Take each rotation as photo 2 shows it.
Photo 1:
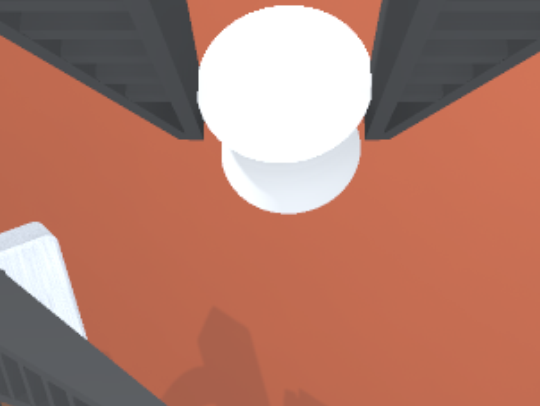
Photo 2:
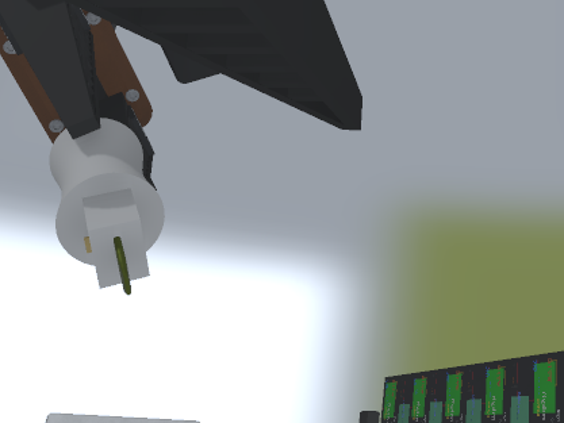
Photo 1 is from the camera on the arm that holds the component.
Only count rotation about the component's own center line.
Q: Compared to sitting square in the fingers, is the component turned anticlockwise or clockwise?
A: Clockwise
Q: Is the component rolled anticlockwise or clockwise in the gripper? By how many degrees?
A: 15° clockwise
